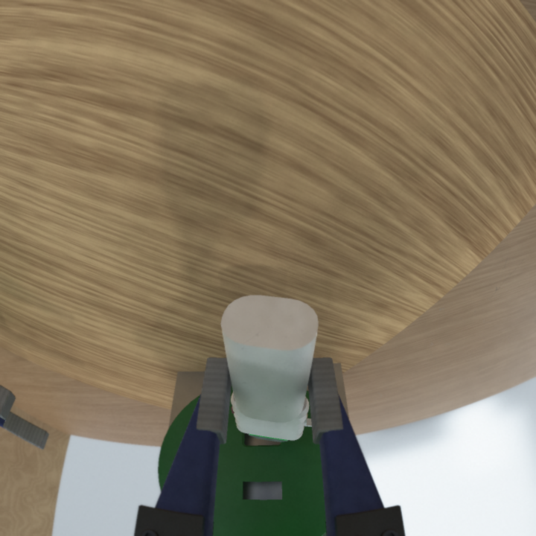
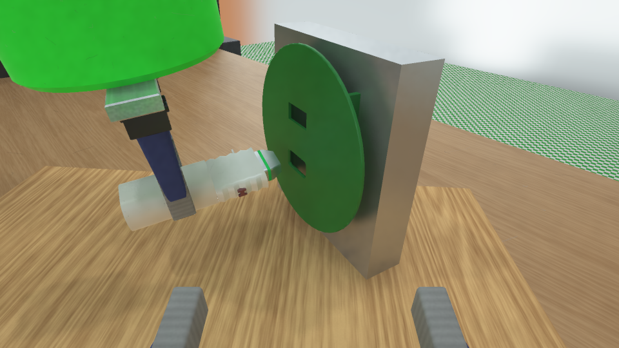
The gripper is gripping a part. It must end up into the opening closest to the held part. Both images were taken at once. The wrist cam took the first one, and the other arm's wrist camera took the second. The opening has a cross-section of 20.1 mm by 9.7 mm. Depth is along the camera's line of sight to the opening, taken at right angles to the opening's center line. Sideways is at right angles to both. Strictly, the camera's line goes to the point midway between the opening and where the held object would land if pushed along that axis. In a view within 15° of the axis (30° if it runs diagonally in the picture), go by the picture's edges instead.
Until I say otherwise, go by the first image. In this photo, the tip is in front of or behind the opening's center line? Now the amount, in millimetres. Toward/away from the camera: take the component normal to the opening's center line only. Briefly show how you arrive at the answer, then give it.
The first image: tip at (269, 434), opening at (262, 436)
The second image: tip at (277, 161), opening at (296, 163)
Let g be the gap along the axis, d the offset away from the first image's camera, and s the offset to the right in the first image
s ≈ 4.0 mm
In the first image it looks -1.1 mm out along the axis: 0.28 g + 0.96 d - 0.04 s = -1.1
In the second image it looks 10.9 mm out along the axis: 0.9 g + 0.04 d + 0.43 s = 10.9
Solving: g = 10.4 mm, d = -4.0 mm
=> 4.0 mm in front
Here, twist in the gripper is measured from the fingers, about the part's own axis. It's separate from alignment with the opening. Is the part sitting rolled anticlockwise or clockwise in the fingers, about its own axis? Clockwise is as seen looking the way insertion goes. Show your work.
Across its tip, its midline runs from (256, 432) to (283, 436)
Square in the fingers, that would run from (256, 434) to (283, 434)
So it's rolled about 10° clockwise
=> Clockwise
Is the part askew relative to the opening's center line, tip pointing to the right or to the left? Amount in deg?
10° left
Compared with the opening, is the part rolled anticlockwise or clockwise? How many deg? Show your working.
Across its tip, its midline runs from (256, 432) to (283, 436)
Matched to the opening, that would run from (256, 434) to (283, 434)
So it's rolled about 10° clockwise
=> 10° clockwise
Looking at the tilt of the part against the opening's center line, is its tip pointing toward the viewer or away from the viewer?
Toward
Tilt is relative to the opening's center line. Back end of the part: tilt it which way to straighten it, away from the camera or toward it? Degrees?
Toward the camera, 3°
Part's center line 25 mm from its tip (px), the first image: (269, 414)
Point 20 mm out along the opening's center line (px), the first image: (256, 427)
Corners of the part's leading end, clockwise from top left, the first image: (257, 426), (284, 430), (282, 442), (255, 438)
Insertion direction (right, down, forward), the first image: [0.12, 0.72, 0.68]
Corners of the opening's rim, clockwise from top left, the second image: (288, 149), (305, 163), (304, 177), (288, 163)
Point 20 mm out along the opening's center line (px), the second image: (266, 171)
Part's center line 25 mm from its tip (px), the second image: (236, 173)
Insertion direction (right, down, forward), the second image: [0.85, -0.25, 0.46]
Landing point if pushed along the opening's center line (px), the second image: (292, 157)
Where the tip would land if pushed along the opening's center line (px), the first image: (272, 439)
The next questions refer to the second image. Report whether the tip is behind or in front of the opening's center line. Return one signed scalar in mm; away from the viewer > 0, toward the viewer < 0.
3.7
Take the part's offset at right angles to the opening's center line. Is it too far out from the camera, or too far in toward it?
Too far out from the camera, 3.7 mm.
